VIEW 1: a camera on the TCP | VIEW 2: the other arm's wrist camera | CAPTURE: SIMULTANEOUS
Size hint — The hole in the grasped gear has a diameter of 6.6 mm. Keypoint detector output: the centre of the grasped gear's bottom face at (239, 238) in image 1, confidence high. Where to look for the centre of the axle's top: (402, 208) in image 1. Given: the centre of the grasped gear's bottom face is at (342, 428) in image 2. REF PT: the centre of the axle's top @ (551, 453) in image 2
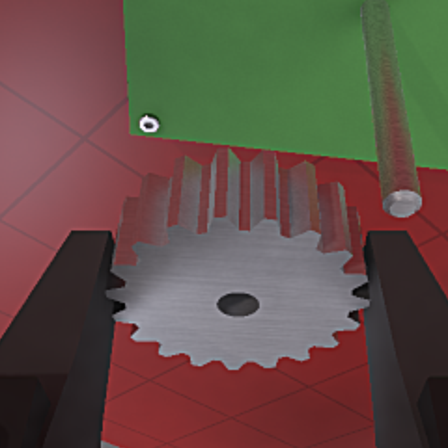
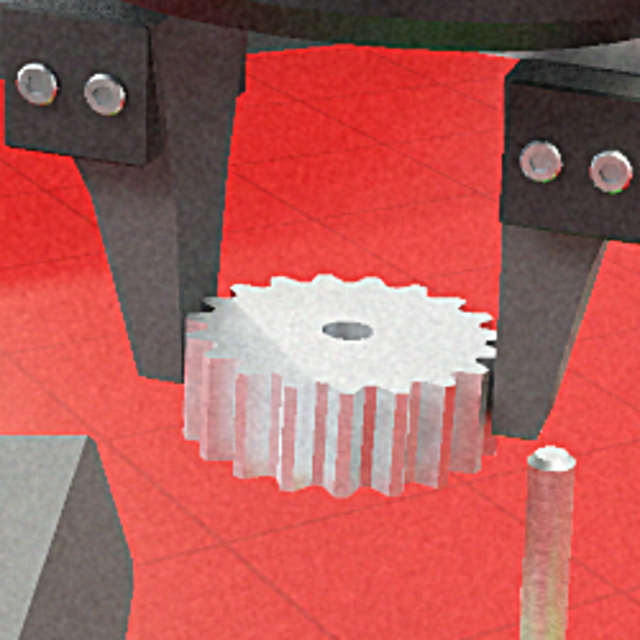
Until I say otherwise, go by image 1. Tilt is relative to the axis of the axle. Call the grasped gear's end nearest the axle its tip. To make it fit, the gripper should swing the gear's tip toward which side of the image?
Right
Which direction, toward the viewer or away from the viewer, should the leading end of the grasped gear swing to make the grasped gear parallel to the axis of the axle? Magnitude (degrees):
0°
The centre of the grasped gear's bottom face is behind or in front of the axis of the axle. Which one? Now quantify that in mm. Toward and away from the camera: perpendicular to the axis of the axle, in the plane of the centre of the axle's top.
Behind, 3.2 mm
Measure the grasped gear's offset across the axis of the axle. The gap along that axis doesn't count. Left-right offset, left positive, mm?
27.0 mm
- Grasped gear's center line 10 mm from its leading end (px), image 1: (238, 285)
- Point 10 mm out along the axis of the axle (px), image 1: (409, 256)
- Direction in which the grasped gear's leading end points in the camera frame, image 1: [0.00, -0.75, 0.66]
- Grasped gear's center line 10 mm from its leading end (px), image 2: (346, 357)
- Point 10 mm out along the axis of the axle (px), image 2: (555, 383)
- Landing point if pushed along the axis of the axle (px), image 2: (342, 447)
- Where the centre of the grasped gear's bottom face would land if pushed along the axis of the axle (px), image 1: (240, 226)
